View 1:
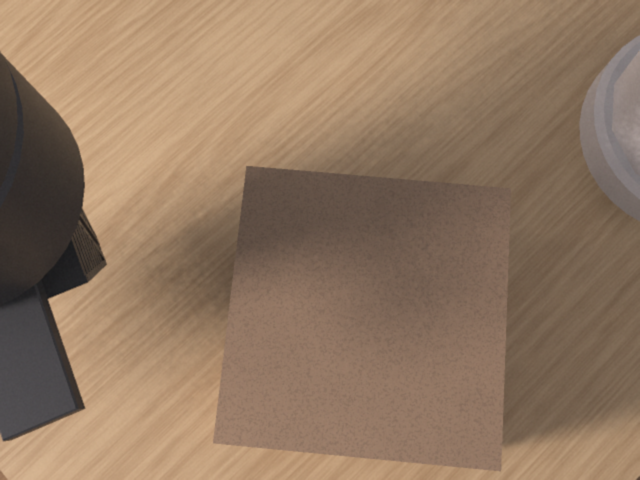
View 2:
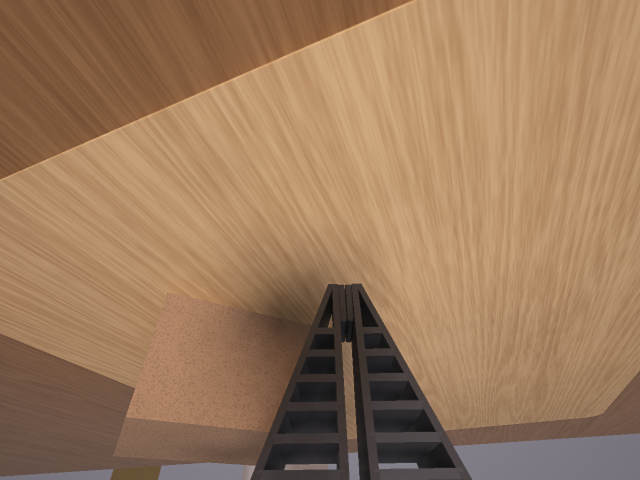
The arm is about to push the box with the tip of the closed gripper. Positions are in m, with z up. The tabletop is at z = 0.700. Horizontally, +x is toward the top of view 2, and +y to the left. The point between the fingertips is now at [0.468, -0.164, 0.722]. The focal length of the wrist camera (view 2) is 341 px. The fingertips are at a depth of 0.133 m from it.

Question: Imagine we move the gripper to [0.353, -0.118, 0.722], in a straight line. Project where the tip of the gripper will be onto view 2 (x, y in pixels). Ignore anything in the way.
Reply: [263, 391]

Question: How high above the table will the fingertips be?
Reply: 0.022 m

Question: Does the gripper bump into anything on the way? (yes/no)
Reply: yes

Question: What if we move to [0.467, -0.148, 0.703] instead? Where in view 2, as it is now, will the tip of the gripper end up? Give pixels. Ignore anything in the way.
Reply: [304, 260]

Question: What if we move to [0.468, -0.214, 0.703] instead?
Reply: [458, 256]

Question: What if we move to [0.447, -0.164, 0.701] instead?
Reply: [339, 282]
